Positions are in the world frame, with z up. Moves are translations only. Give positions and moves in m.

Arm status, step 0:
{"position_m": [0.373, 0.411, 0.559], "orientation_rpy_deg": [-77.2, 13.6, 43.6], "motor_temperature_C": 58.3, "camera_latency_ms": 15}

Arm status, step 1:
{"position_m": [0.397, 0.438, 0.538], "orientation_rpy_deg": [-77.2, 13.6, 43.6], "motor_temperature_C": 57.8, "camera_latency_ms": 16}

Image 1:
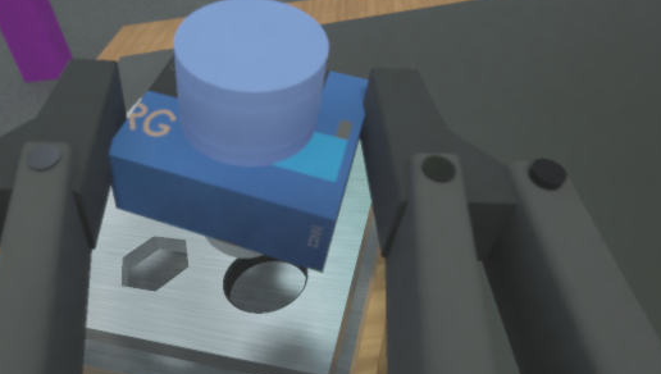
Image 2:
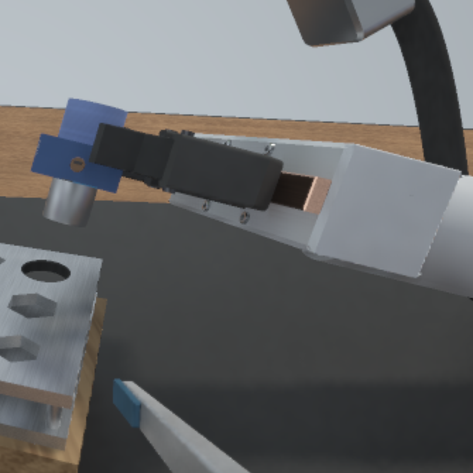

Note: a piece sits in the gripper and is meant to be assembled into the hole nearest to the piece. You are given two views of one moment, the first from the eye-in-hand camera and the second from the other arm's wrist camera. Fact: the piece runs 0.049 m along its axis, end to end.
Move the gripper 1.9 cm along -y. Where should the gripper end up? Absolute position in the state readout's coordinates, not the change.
[0.397, 0.419, 0.538]
